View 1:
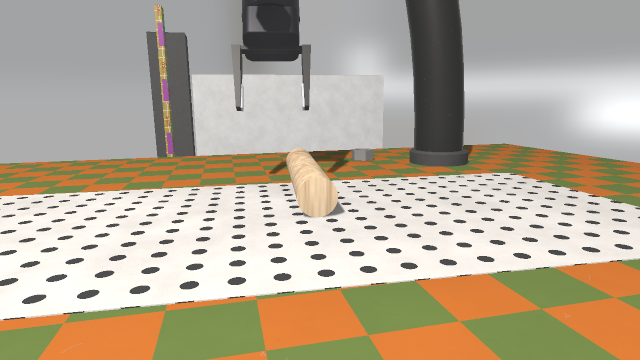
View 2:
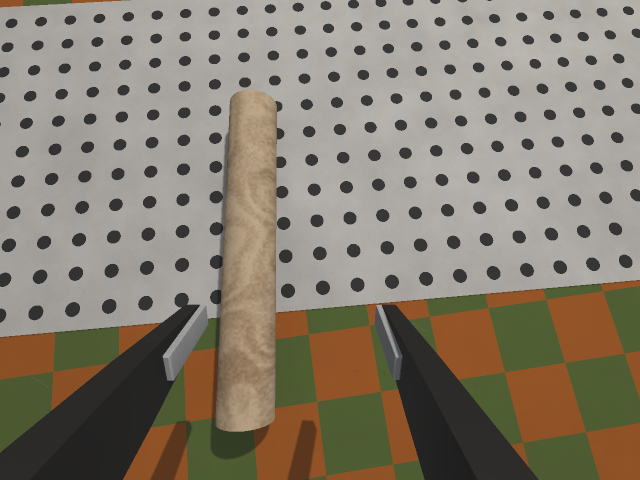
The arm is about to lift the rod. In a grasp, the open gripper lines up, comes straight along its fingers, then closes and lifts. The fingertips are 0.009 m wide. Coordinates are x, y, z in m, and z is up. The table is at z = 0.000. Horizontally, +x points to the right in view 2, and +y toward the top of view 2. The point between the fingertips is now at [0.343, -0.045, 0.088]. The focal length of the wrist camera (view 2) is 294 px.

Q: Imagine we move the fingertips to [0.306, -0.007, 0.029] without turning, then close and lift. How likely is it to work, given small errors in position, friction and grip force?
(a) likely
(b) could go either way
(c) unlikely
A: b

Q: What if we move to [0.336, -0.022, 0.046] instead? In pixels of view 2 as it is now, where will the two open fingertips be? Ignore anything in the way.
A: [225, 269] and [346, 269]

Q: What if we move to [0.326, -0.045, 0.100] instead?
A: [150, 315] and [335, 315]

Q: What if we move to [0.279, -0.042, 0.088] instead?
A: [50, 306] and [218, 306]
